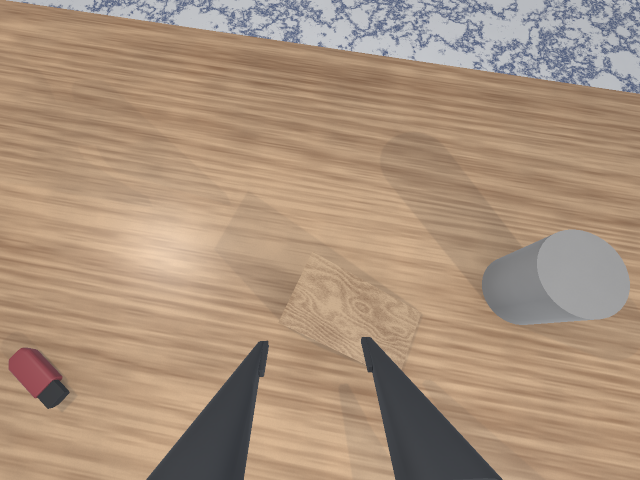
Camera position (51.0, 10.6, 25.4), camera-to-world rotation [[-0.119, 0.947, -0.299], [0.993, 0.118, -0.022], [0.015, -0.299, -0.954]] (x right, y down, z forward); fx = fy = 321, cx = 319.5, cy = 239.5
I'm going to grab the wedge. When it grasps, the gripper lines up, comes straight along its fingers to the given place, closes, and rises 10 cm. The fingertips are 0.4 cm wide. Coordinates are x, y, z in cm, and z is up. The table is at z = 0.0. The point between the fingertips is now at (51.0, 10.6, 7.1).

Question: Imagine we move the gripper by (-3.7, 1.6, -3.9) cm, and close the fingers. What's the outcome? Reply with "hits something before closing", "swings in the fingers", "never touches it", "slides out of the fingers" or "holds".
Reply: hits something before closing
